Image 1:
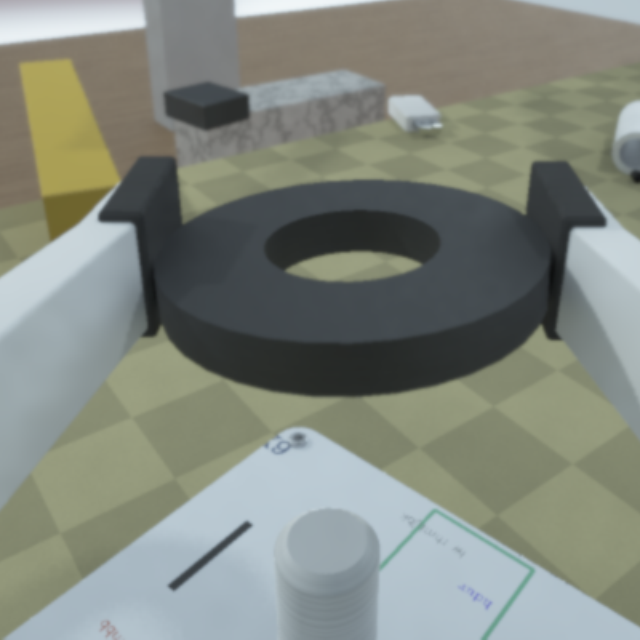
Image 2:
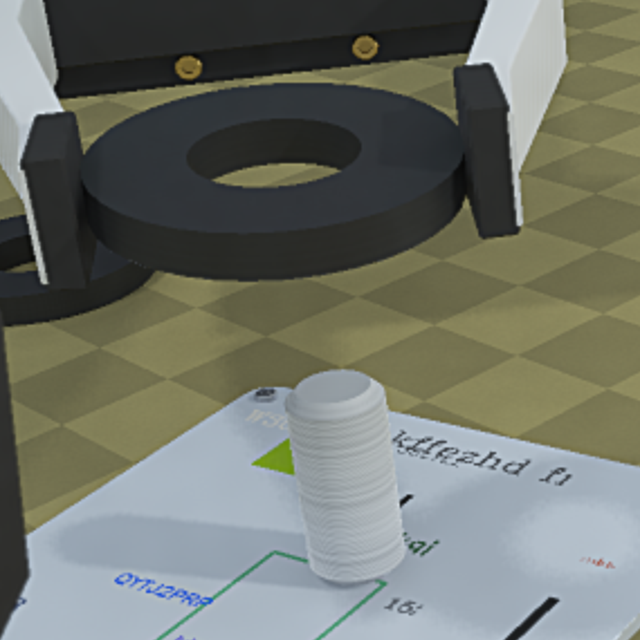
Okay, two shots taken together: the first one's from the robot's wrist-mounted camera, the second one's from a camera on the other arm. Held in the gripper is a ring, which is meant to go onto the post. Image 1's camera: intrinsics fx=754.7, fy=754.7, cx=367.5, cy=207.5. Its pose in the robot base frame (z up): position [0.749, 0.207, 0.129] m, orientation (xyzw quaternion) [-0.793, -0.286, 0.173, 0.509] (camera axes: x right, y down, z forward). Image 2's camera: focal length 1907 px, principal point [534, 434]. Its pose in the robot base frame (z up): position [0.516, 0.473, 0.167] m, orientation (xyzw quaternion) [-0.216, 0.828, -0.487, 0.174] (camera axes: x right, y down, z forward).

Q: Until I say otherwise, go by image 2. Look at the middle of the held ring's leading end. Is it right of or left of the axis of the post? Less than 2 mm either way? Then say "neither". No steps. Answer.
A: left
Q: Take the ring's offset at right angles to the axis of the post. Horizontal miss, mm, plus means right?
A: -4 mm
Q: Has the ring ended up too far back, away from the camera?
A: No
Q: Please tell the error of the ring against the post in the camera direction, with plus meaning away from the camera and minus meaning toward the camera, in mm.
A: -12 mm
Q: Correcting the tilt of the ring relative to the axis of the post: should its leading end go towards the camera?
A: yes
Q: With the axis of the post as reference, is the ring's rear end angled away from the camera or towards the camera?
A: towards
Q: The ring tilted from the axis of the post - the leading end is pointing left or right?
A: left
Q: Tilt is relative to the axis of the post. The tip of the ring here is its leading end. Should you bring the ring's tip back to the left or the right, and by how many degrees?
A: The right, 3°
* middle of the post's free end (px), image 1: [327, 539]
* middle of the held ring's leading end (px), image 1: [354, 287]
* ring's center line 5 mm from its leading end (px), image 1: [353, 255]
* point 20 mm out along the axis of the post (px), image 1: [326, 434]
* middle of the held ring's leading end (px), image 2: [278, 197]
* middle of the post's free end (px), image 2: [333, 386]
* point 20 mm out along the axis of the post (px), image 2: [316, 269]
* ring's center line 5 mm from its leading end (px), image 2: [275, 165]
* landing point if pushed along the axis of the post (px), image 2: [312, 422]
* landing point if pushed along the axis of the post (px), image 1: [352, 480]
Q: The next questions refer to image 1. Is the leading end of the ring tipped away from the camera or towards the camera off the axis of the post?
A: towards
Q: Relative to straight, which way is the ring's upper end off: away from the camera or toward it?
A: Its upper end is off away from the camera.
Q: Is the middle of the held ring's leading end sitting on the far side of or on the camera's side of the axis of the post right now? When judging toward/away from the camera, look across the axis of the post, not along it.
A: far side
